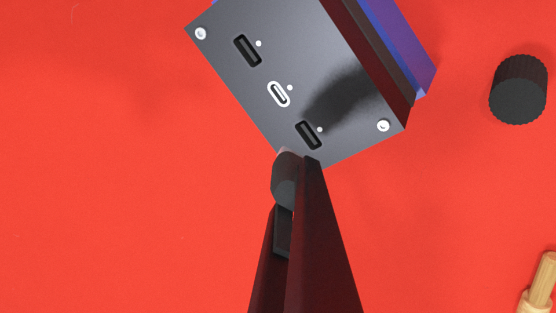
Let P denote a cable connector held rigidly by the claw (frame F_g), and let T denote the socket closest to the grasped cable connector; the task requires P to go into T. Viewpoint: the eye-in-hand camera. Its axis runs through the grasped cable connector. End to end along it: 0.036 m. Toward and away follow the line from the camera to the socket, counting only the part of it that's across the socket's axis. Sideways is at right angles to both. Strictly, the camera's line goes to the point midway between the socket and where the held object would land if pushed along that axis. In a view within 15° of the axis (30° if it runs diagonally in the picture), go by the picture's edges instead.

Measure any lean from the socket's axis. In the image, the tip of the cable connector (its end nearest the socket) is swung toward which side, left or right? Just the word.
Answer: left

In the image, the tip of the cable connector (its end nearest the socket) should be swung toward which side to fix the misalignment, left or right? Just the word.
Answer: right

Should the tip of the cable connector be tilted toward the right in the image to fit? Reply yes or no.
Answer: yes

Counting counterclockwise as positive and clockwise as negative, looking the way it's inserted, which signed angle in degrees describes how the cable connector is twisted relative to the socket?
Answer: 25°

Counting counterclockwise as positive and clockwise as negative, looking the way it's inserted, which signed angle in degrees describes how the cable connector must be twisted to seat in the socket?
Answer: -25°

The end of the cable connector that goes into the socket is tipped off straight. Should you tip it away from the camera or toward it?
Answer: toward

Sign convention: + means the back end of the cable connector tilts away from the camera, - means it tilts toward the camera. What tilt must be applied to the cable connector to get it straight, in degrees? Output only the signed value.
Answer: +19

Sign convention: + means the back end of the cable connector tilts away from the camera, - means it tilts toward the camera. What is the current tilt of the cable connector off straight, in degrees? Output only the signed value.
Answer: -19
